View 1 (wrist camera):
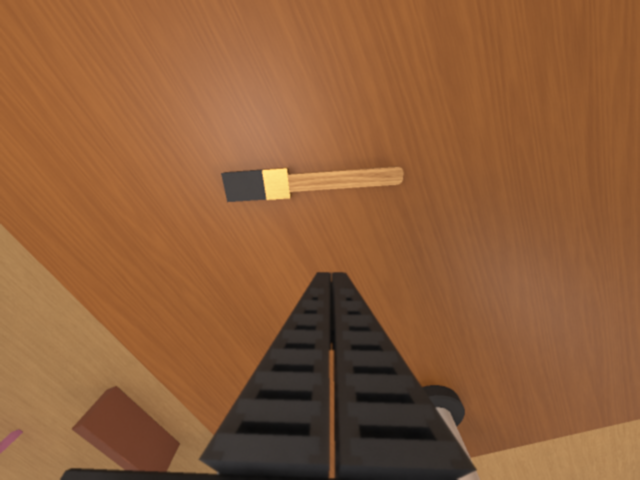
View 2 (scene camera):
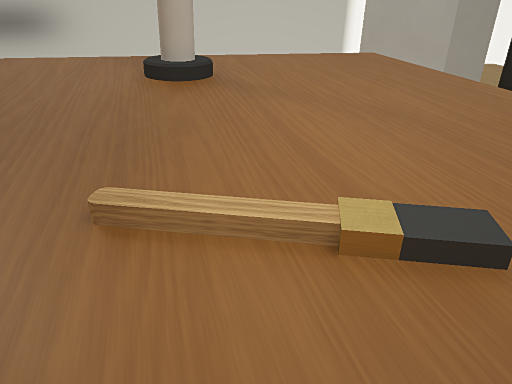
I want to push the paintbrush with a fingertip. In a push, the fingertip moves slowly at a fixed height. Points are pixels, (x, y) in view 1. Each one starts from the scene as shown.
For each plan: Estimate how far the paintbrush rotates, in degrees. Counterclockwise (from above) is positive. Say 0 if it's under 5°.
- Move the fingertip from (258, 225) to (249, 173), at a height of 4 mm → -17
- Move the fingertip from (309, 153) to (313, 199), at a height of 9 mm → -23
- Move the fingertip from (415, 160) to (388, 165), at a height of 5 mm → 0
